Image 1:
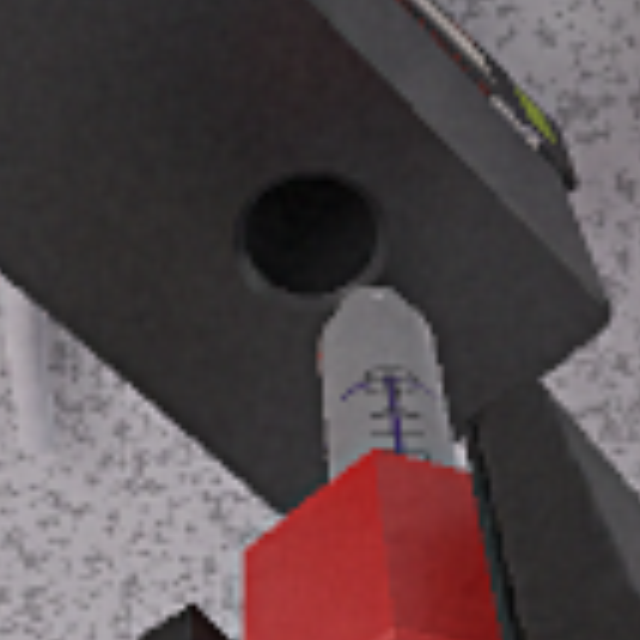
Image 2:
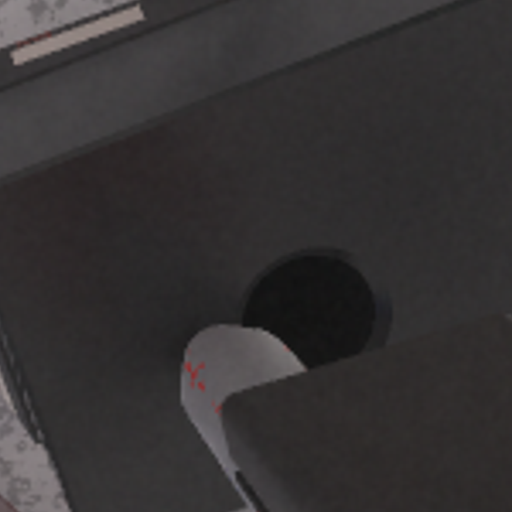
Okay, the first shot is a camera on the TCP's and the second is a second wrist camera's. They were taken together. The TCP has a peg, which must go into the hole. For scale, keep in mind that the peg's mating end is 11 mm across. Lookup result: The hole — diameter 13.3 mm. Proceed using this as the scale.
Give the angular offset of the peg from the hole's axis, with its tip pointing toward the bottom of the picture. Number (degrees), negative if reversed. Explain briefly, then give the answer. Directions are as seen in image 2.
Tip at (219, 357)
10 mm back along its center line: (249, 396)
If it were straight, that would be at (248, 396)
The difference has a component of 0.7 px toward the bottom of the picture
At about 10.15 px/mm, that's 0.7 / 10.15 = 0.1 mm
Its rear end leans asin(0.1 / 10) = 1° that way, so its tip points toward the top of the picture
Answer: -1
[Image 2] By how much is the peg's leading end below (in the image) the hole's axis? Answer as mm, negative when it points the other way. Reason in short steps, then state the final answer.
Tip at (219, 357), hole at (312, 323)
Gap along the axis ≈ 1.4 mm
Pushed straight in, it lands at (215, 352)
Its miss has a component of 28.1 px toward the bottom of the picture
Scale that way ≈ 9.6 px/mm
Offset = 28.1 / 9.6 = 2.9 mm
Answer: 2.9
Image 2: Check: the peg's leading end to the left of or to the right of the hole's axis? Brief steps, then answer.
Tip at (219, 357), hole at (312, 323)
Gap along the axis ≈ 1.4 mm
Pushed straight in, it lands at (215, 352)
Its miss has a component of 94.6 px to the left
Scale that way ≈ 10.05 px/mm
Offset = 94.6 / 10.05 = 9.4 mm
Answer: Left
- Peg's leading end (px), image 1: (372, 316)
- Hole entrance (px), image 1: (311, 242)
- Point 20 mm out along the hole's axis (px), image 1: (316, 340)
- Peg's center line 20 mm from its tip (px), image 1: (386, 421)
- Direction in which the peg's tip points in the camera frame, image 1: [-0.01, -0.47, 0.88]
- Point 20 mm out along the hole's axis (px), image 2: (389, 400)
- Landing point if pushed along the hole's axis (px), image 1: (371, 309)
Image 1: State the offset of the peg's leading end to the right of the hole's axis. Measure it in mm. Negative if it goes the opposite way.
5.5
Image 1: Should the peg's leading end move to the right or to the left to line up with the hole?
Left
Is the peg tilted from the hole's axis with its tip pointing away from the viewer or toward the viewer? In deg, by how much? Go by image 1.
0°
